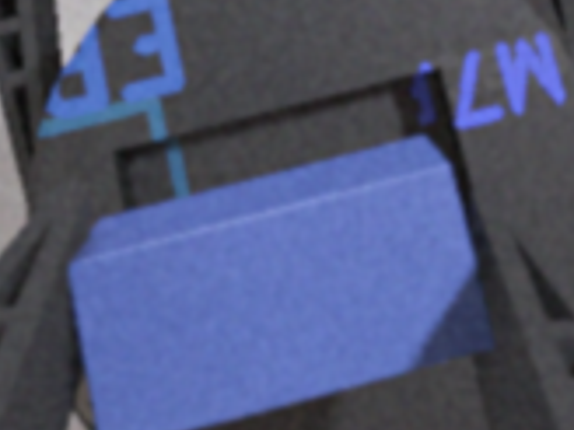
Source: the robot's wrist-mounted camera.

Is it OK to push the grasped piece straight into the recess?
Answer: Yes. It's lined up and straight, so push it straight in.
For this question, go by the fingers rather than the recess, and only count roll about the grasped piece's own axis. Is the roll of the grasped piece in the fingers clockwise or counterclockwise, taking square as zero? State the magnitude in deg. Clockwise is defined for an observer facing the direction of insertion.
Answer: 15 degrees counterclockwise
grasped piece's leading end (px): [280, 253]
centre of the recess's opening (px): [299, 203]
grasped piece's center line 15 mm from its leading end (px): [279, 285]
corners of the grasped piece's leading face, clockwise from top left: [100, 219], [423, 135], [463, 288], [130, 377]
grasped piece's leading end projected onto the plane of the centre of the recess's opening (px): [280, 210]
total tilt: 0 degrees
